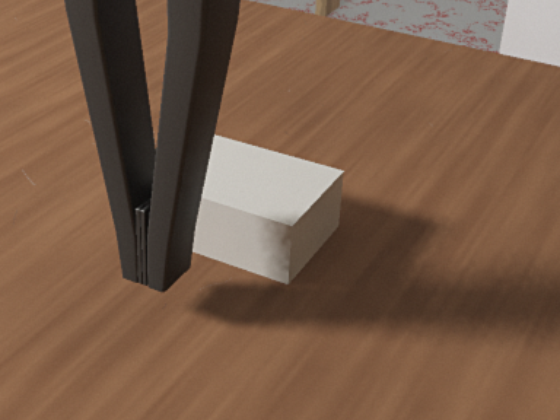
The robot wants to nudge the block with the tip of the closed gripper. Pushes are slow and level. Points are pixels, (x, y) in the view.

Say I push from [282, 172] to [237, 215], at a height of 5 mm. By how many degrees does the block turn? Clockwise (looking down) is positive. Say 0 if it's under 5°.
0
